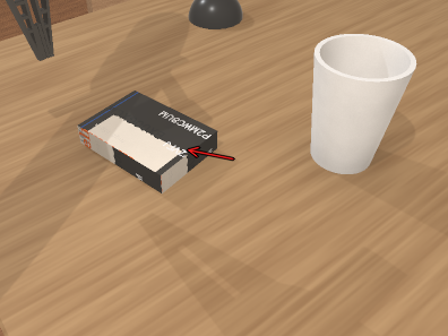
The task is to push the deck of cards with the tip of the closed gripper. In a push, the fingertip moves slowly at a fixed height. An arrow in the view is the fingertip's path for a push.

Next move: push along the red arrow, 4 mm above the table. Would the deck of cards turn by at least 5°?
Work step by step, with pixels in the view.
The push goes from (233, 159) to (188, 150).
In the view, it goes mostly left.
The center of mass is at (147, 136). Projected to the push's height, it's at (147, 141).
The push's line passes through the center of mass.
Pushing left, through the center of mass, slides it with almost no turn.
Answer: No.
